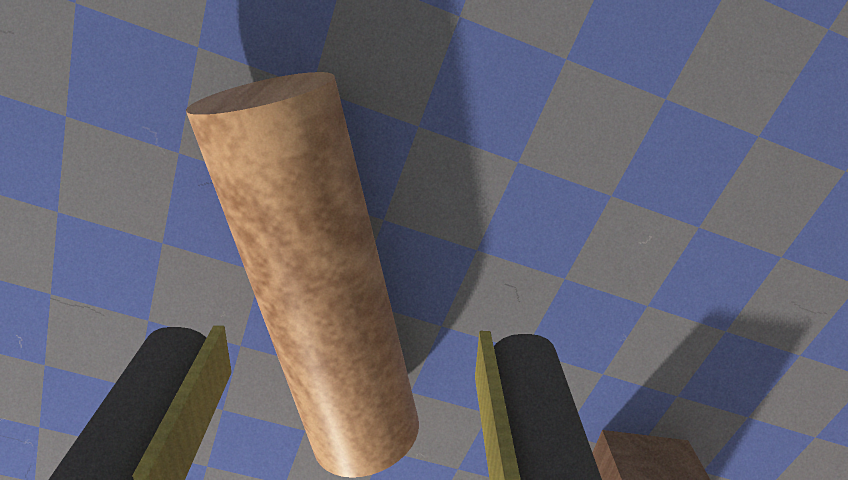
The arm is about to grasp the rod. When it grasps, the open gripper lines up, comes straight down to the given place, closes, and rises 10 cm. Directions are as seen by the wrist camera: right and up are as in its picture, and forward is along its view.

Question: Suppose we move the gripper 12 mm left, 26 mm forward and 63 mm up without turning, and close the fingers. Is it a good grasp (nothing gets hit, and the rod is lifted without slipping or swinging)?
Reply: No.

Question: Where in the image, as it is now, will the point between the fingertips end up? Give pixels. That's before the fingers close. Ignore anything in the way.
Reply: (316, 70)

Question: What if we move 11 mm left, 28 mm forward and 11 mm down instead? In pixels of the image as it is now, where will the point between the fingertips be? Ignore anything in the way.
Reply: (322, 371)

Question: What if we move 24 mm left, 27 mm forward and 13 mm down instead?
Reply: (270, 382)
